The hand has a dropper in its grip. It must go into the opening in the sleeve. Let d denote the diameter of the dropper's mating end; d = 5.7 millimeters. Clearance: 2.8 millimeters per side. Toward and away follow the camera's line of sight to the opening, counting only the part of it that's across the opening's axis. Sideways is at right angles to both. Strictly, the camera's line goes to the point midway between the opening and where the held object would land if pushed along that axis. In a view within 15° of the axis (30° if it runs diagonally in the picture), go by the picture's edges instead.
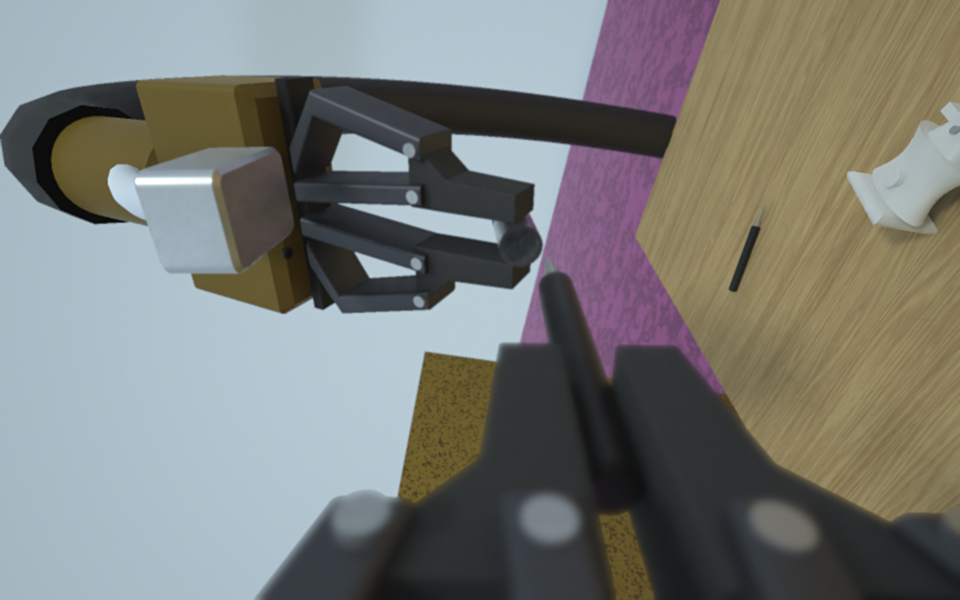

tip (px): (547, 258)
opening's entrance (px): (520, 246)
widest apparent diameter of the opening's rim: 36 px
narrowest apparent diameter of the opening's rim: 33 px
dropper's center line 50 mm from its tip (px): (572, 349)
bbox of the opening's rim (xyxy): [503, 229, 538, 263]
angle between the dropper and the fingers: 0°
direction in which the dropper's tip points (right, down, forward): [0.04, -0.40, 0.92]

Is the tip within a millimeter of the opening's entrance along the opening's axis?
no
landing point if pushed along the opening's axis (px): (534, 230)
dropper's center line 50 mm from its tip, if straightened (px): (597, 365)

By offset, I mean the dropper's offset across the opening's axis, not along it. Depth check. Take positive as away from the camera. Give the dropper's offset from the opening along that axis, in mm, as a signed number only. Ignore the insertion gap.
-3

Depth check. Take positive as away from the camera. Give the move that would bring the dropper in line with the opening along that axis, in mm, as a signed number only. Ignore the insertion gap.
+3

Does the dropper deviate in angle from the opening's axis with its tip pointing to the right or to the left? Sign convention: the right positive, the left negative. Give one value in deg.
+4

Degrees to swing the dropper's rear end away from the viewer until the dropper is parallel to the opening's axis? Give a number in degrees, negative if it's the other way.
+6

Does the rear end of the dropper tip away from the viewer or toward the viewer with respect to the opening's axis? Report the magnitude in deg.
toward, 6°
